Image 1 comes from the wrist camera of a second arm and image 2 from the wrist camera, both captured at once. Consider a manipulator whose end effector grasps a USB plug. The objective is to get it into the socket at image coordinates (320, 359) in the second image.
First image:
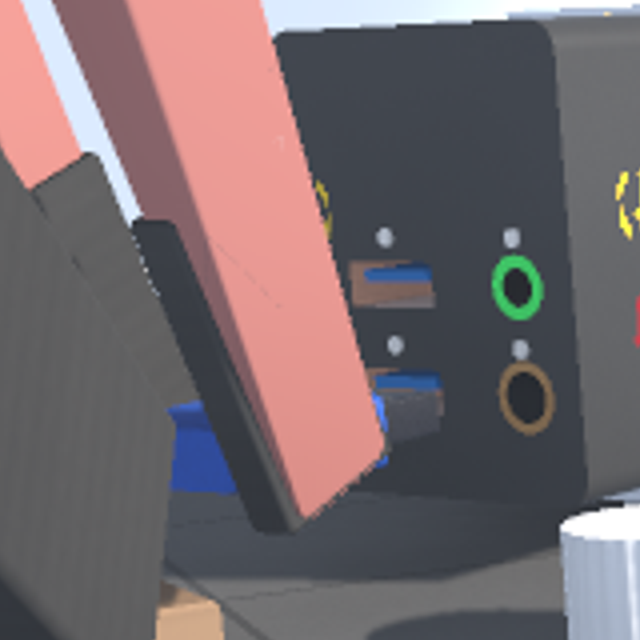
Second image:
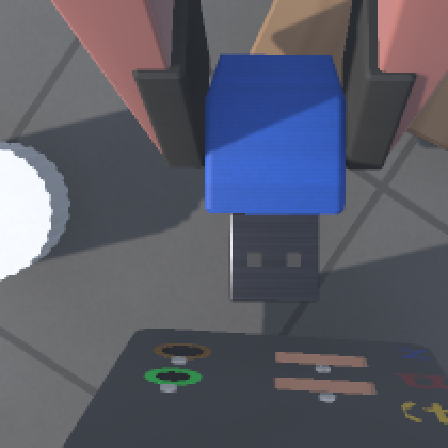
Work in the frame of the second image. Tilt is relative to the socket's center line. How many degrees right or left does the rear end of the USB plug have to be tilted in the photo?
3° right.
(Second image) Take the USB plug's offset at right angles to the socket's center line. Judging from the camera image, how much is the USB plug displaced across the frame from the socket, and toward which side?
7 mm toward the left
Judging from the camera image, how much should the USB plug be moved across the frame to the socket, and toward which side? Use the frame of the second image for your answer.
7 mm toward the right
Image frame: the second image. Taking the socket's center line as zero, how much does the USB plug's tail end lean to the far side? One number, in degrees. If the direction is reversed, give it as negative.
0
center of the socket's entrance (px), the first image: (401, 391)
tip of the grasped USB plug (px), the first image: (397, 409)
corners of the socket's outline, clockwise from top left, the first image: (359, 367), (440, 371), (444, 415), (363, 411)
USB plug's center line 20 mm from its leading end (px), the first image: (268, 438)
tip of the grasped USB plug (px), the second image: (274, 298)
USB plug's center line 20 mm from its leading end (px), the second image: (275, 152)
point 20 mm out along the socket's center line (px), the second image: (330, 213)
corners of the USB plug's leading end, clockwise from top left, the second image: (230, 295), (317, 295), (318, 302), (229, 301)
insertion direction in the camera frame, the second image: [-0.06, 1.00, 0.04]
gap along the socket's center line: 8 mm
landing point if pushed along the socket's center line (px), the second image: (270, 355)
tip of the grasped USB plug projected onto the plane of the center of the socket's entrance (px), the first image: (446, 399)
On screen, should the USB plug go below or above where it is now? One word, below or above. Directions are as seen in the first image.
above
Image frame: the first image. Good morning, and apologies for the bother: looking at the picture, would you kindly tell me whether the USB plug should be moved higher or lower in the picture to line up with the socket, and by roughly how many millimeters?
Higher, by 2 mm
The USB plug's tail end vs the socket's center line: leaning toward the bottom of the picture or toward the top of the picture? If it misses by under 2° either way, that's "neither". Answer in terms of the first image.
neither
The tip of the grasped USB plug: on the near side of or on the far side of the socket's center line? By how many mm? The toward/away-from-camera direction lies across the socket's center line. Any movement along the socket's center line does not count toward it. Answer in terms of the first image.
7 mm to the near side
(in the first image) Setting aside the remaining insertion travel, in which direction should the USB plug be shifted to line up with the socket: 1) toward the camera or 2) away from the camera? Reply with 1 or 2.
2
